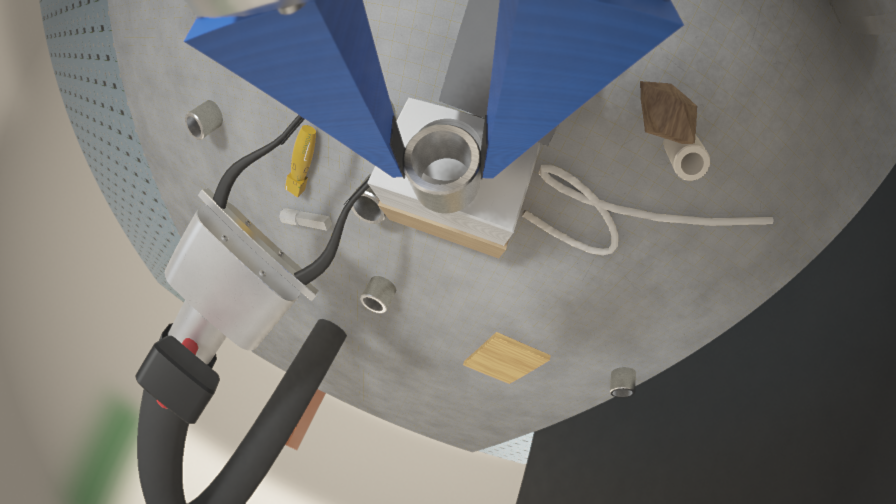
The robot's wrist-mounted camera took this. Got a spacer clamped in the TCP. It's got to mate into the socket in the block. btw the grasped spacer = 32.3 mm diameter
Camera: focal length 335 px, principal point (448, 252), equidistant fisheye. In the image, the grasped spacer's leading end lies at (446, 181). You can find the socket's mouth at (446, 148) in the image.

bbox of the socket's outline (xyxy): [411, 118, 481, 180]
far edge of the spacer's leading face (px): (443, 151)
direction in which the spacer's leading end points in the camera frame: [0.07, 0.16, 0.98]
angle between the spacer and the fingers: 2 deg
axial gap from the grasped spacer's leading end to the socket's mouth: 9.8 mm
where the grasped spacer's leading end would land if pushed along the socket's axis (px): (446, 188)

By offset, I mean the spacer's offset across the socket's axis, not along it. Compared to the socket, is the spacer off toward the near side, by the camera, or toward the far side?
Toward the near side, 23.1 mm.

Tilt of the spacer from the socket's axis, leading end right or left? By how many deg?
right, 2 deg

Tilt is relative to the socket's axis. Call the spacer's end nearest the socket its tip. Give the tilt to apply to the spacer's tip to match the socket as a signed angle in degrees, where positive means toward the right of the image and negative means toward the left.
-2°
